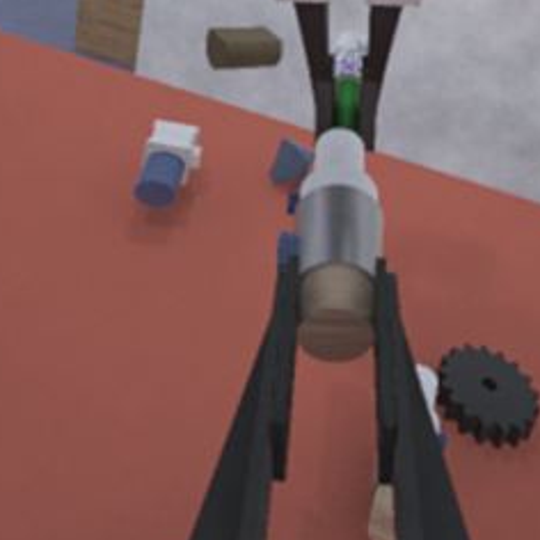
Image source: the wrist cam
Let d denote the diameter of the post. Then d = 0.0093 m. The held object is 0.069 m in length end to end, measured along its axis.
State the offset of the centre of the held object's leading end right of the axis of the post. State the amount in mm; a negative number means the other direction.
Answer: -1.1

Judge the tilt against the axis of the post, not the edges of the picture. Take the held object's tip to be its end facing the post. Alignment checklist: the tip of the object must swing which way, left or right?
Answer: right

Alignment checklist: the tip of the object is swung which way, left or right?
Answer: left

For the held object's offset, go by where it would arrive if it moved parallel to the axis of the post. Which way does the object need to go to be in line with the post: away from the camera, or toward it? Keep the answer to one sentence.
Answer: It needs to go away from the camera.

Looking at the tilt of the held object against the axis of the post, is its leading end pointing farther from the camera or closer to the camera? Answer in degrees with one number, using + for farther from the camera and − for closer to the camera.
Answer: -1.5

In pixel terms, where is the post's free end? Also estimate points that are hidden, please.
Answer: (344, 138)

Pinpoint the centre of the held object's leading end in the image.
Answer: (339, 148)

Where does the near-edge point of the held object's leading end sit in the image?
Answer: (341, 128)

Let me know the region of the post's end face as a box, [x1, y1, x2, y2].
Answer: [331, 126, 357, 149]

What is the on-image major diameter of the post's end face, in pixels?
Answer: 27

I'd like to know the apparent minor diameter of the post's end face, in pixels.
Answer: 23

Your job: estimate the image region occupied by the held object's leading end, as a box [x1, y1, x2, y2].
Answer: [316, 128, 363, 167]

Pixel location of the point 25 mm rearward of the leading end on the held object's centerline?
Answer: (338, 202)

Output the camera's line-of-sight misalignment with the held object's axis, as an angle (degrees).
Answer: 35.4

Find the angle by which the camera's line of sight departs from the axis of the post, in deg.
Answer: 32.9

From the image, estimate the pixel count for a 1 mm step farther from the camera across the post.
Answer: 2.4

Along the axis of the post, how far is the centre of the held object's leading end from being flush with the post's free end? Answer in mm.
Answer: 25.2 mm

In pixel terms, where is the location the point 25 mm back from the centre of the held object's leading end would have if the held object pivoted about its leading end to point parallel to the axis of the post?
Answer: (334, 200)

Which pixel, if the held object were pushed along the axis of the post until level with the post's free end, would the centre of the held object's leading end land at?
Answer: (344, 106)

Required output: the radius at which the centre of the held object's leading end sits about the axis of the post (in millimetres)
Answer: 12.5
